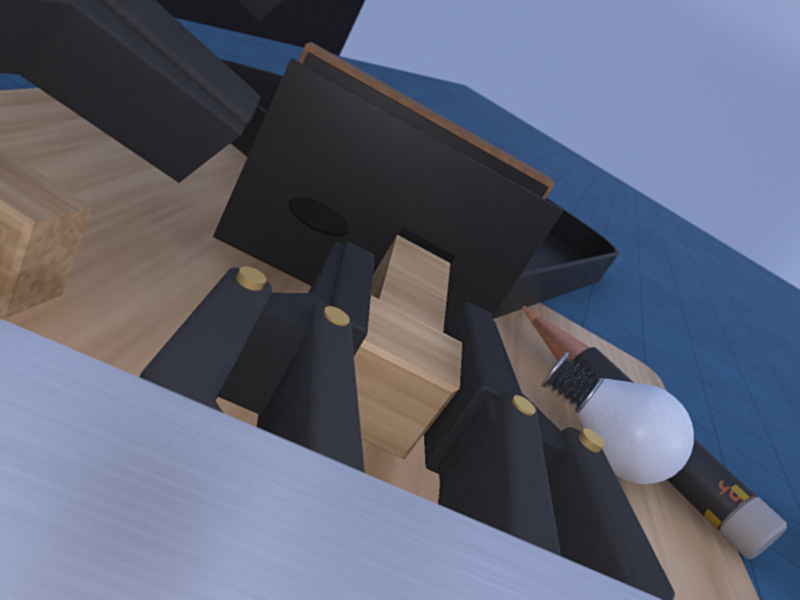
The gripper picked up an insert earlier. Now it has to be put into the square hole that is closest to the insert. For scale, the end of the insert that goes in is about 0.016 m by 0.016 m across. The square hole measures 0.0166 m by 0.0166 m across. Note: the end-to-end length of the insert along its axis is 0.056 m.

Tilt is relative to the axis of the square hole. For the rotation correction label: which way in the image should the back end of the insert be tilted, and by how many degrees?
Right, 3°
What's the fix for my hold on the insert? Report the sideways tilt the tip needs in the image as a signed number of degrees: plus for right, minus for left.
-3°
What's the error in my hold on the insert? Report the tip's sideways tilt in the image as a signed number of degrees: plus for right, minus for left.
3°
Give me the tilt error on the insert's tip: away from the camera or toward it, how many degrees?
Toward the camera, 7°
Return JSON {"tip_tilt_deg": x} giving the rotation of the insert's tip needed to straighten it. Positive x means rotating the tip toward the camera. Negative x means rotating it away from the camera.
{"tip_tilt_deg": -7}
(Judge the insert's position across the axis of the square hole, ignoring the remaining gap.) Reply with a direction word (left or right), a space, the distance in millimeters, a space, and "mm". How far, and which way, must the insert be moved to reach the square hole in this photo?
right 1.1 mm
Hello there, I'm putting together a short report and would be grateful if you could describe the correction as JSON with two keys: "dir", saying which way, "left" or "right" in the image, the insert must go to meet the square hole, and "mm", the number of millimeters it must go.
{"dir": "right", "mm": 1.1}
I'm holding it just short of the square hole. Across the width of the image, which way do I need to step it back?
To the right.
